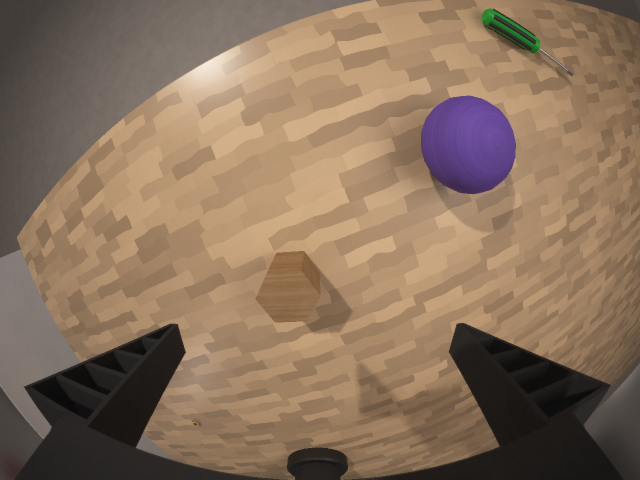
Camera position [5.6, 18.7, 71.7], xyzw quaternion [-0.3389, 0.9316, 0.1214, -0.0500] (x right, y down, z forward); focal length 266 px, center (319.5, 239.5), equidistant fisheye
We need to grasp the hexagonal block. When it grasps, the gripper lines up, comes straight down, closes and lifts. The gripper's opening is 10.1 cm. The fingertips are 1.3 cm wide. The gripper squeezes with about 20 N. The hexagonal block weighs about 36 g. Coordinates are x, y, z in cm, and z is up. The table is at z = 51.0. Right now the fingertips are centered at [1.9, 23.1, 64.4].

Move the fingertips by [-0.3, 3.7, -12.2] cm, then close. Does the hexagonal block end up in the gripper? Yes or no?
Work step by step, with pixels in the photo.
Open fingertips: [230, 281] and [352, 282]
Their height above the table: 1.2 cm
Way in: clear.
The fingers overlap it by 3.1 cm from their tips.
Width at the pads: 4.5 cm
Once gripped, the pads press on it head-on.
Weight: about 36 g
Center of mass: [290, 284], 0.3 cm horizontally from the middle of where it's gripped
The pads can hold that.
Answer: Yes
